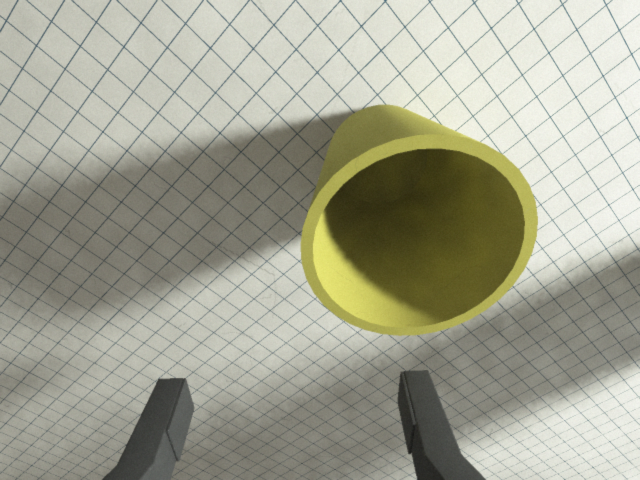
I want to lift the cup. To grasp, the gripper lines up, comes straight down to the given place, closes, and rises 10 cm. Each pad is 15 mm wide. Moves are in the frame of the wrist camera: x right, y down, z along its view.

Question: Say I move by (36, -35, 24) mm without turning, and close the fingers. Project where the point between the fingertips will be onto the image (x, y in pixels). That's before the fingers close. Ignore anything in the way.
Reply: (391, 277)

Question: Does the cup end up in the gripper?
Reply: No.
